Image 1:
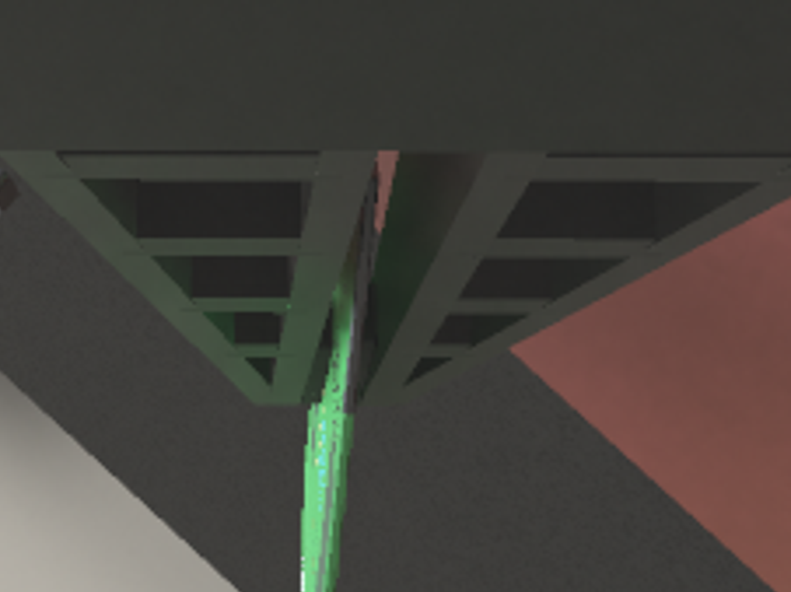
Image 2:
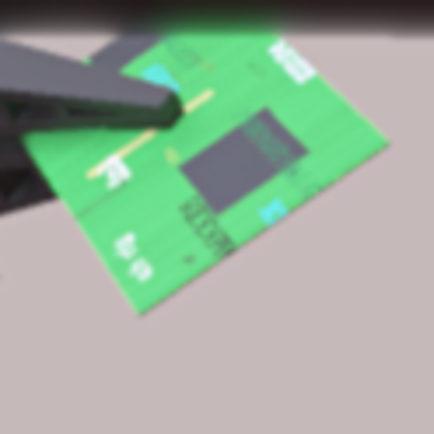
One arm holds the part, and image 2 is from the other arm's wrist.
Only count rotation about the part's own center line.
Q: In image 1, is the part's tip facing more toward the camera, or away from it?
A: Away
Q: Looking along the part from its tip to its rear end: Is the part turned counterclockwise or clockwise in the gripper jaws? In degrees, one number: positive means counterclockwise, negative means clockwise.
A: 4
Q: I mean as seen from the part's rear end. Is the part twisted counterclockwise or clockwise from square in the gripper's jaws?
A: Clockwise
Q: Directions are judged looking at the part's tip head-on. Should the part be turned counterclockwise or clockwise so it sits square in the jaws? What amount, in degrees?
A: Clockwise, 4°
